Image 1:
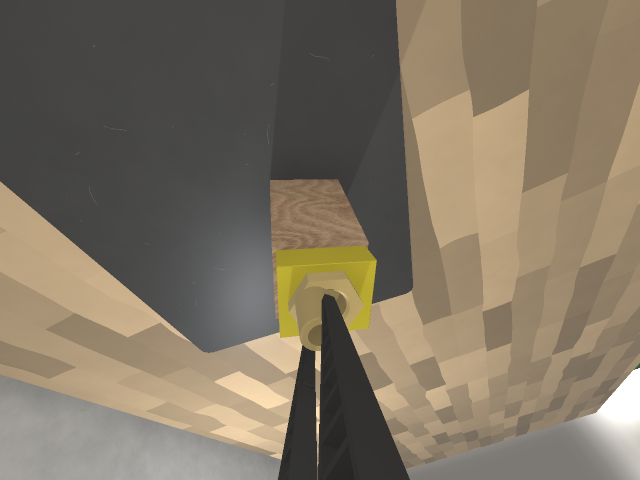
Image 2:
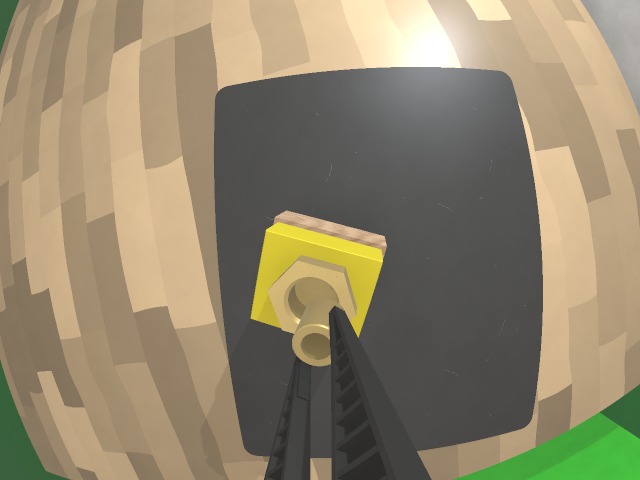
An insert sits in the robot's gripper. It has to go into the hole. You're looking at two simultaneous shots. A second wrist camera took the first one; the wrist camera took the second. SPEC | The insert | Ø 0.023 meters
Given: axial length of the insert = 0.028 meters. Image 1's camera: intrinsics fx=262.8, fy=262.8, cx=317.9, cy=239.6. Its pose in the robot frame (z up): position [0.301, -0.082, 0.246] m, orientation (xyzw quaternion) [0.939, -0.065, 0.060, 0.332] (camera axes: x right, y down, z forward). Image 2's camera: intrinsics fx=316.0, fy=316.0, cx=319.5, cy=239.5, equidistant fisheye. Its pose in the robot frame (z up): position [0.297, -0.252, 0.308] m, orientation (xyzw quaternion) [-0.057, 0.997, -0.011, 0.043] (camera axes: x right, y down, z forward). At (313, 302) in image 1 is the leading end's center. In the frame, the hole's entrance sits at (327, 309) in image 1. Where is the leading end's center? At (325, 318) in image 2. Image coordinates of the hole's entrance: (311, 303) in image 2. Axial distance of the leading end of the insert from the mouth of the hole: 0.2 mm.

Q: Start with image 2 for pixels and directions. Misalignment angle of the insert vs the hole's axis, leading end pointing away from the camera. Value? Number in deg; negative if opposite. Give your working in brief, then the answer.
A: Leading end at (325, 318)
20 mm back along its center line: (319, 337)
If it were straight, that would be at (319, 337)
The difference has a component of 0.0 px closer to the camera
At about 1.78 px/mm, that's 0.0 / 1.78 = 0.0 mm
Its rear end leans asin(0.0 / 20) = 0° that way
Answer: 0

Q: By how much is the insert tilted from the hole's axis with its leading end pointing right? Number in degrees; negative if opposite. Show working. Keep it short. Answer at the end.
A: Leading end at (325, 318)
20 mm back along its center line: (319, 337)
If it were straight, that would be at (319, 337)
The difference has a component of 0.0 px left
At about 2.13 px/mm, that's 0.0 / 2.13 = 0.0 mm
Its rear end leans asin(0.0 / 20) = 0° that way
Answer: 0

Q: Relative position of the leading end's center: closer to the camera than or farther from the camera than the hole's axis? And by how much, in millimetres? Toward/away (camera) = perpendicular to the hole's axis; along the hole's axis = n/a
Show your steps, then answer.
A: Image 2: leading end at (325, 318), hole at (311, 303)
Image 1: leading end at (313, 302), hole at (327, 309)
Let g be the gap along the axis, d the offset away from image 2's camera, and s the offset to the right in image 2
s ≈ 9.4 mm
In image 2 it looks 4.4 mm out along the axis: 0.45 g + 0.89 d - 0.06 s = 4.4
In image 1 it looks -6.4 mm out along the axis: 0.63 g - 0.72 d - 0.27 s = -6.4
Solving: g = 0.2 mm, d = 5.5 mm
Answer: 5.5 mm farther
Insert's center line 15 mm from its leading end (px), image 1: (317, 318)
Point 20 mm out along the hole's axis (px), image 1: (334, 331)
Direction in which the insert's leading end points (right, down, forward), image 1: [-0.17, -0.39, 0.91]
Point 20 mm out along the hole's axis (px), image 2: (303, 321)
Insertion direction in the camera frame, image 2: [0.15, -0.23, 0.96]
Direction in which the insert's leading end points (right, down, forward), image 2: [0.15, -0.23, 0.96]
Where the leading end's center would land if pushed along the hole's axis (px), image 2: (325, 318)
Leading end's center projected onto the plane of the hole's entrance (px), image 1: (313, 302)

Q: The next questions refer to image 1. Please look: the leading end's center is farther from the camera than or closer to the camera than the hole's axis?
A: Closer
